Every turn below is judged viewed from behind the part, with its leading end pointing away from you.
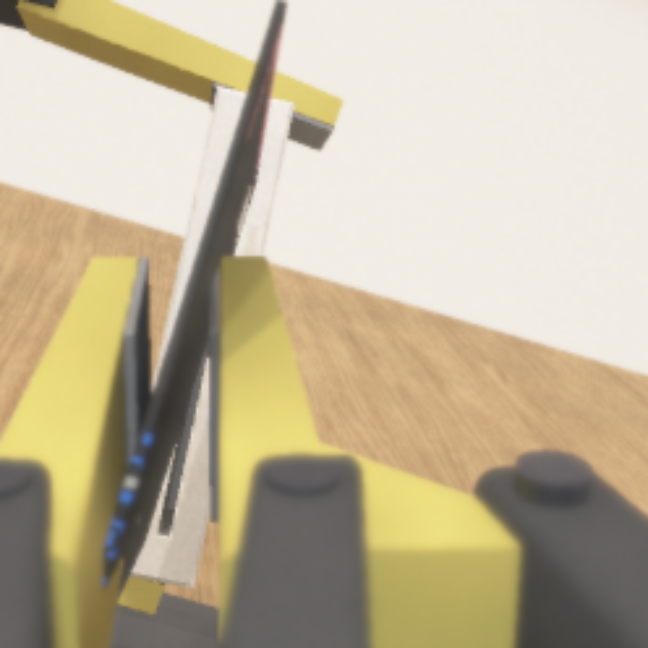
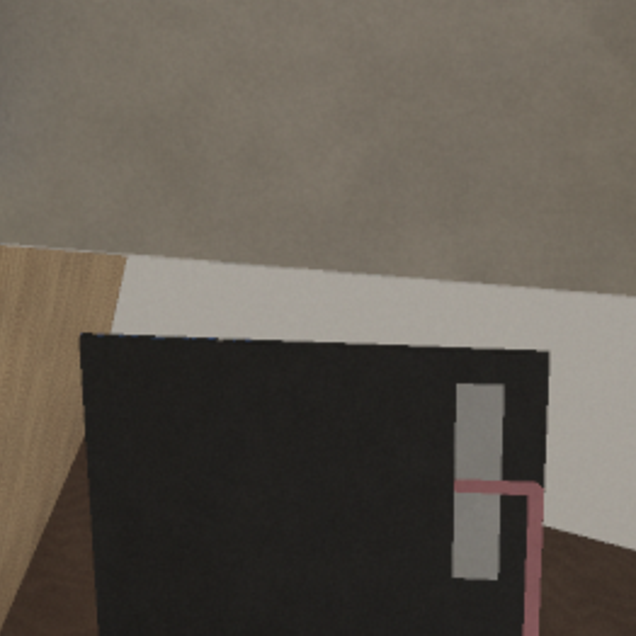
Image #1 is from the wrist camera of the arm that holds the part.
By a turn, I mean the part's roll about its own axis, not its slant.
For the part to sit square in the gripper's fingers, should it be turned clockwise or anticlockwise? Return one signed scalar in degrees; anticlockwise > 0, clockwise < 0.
18
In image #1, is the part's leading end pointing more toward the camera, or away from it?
away
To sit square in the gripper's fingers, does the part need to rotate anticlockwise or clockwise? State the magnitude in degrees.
anticlockwise, 18°
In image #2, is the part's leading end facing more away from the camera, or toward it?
toward
